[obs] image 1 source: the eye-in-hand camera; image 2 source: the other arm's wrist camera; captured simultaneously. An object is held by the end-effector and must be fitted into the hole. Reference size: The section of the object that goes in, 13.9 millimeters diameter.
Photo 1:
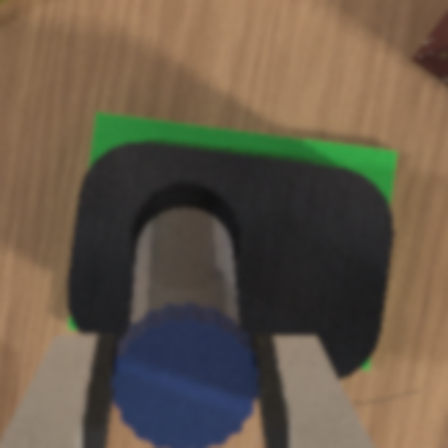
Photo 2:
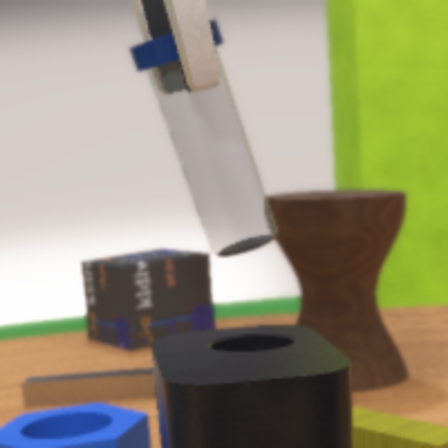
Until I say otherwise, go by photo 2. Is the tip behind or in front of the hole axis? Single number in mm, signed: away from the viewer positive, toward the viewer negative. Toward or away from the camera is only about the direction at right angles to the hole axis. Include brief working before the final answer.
Tip at (245, 245), hole at (252, 342)
Gap along the axis ≈ 20.1 mm
Pushed straight in, it lands at (251, 342)
Its miss has a component of 0.8 px toward the viewer
Scale that way ≈ 0.98 px/mm
Offset = 0.8 / 0.98 = 0.8 mm
Answer: -0.8
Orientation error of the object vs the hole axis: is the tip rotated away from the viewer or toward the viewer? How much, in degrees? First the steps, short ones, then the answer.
If it were straight, the object would be seen about 84° from end-on
It's seen about 77° from end-on
Its rear end leans 84 - 77 = 7° toward the viewer, so its tip points away from the viewer
Answer: Away, 7°
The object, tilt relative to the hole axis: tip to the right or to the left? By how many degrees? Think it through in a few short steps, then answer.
Tip at (245, 245)
30 mm back along its center line: (197, 105)
If it were straight, that would be at (236, 98)
The difference has a component of 39.1 px to the left
At about 5.2 px/mm, that's 39.1 / 5.2 = 7.5 mm
Its rear end leans asin(7.5 / 30) = 14° that way, so its tip points to the right
Answer: Right, 14°
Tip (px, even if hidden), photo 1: (184, 250)
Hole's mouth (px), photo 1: (185, 238)
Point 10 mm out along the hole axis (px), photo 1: (182, 243)
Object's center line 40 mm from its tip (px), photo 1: (185, 367)
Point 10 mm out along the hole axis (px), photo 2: (249, 294)
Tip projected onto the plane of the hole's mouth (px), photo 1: (189, 240)
